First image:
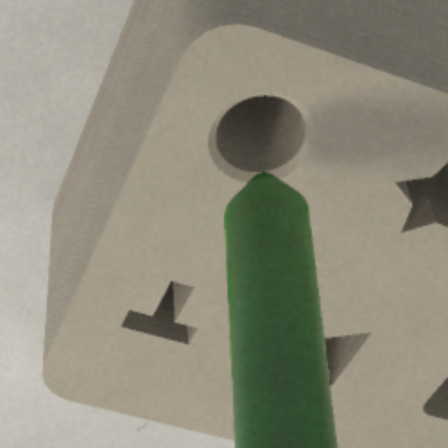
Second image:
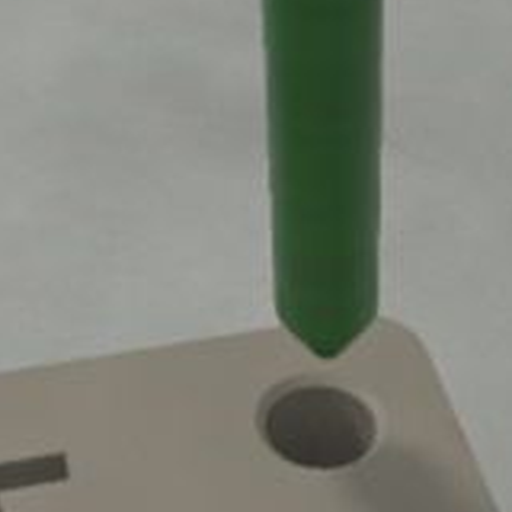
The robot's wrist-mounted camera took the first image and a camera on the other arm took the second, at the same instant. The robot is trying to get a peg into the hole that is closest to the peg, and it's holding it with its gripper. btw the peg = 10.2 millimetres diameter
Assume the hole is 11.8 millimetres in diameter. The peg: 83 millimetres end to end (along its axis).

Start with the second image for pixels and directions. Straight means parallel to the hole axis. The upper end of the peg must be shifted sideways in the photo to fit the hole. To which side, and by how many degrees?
Right, 4°
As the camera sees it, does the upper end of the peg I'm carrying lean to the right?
No
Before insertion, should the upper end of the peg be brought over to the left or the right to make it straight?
right
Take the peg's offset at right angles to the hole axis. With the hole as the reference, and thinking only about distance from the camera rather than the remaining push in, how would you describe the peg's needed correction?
Closer to the camera
